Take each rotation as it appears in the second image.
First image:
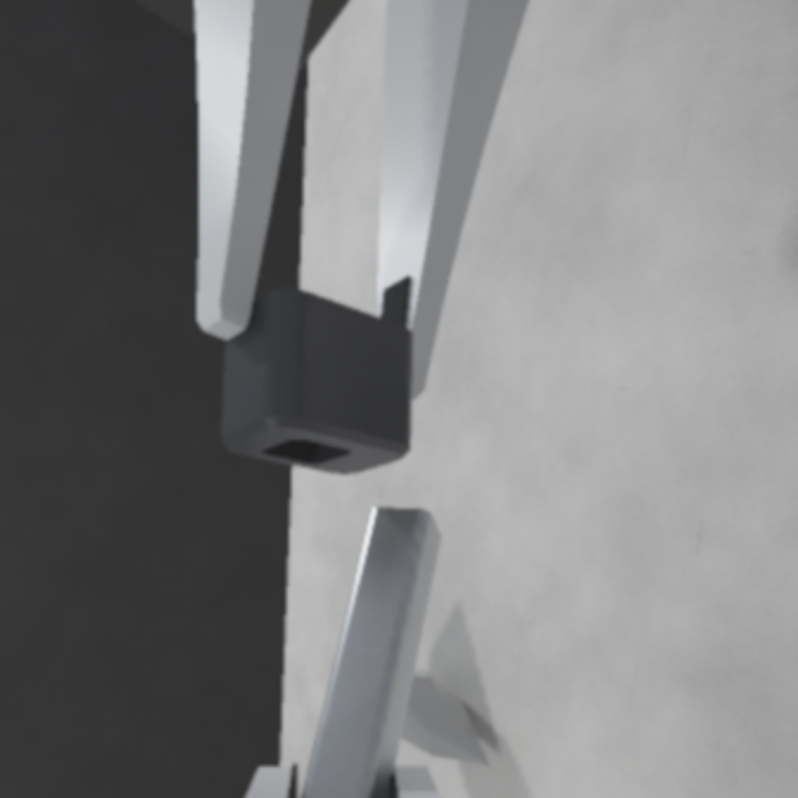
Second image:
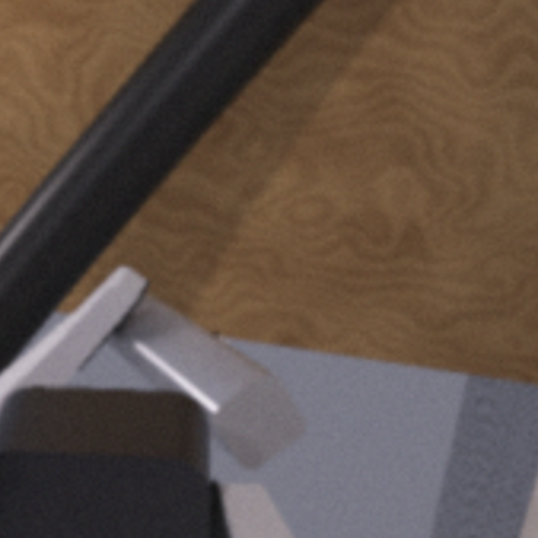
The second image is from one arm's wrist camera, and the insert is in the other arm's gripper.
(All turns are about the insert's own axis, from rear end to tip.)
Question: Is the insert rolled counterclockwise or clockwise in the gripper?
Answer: Clockwise
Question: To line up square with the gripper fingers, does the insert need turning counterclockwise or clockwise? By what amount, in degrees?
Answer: 20 degrees counterclockwise
